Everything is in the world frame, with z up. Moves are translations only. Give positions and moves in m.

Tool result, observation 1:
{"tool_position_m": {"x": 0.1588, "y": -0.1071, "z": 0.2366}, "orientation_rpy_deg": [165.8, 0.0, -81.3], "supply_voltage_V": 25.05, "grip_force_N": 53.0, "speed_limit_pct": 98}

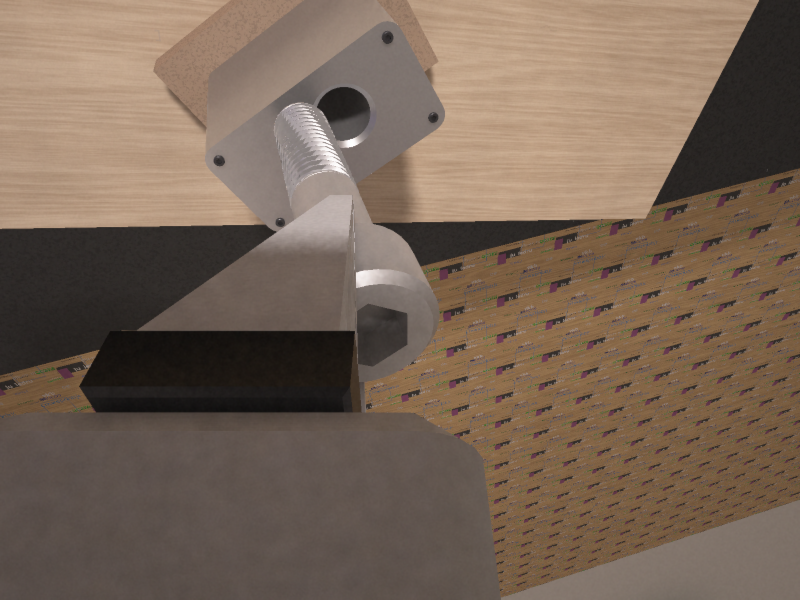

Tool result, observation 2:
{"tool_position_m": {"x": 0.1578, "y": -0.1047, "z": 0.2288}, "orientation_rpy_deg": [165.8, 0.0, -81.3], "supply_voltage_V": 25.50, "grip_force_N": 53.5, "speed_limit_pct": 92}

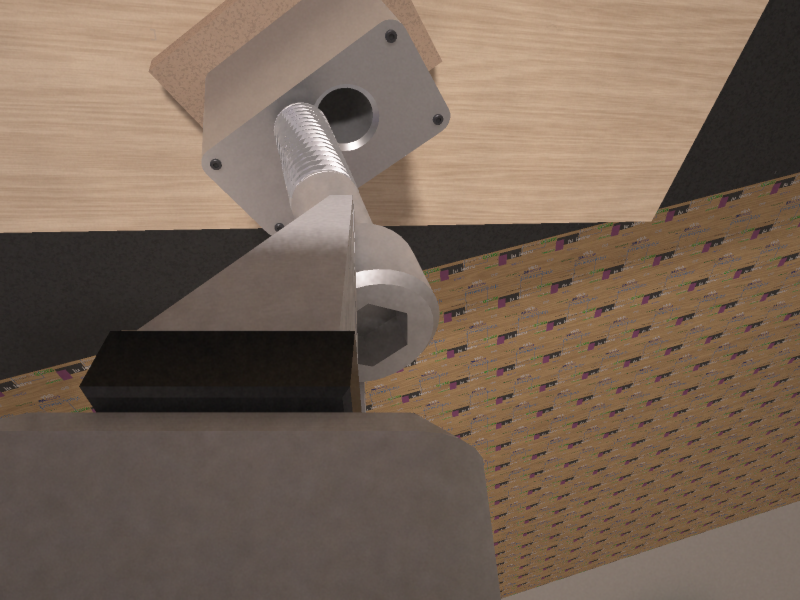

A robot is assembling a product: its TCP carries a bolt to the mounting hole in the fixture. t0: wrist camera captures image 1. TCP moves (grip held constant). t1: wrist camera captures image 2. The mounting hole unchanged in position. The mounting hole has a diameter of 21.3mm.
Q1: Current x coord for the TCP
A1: 0.1578 m

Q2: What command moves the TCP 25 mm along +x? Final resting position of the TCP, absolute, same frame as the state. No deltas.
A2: {"x": 0.1828, "y": -0.1047, "z": 0.2288}
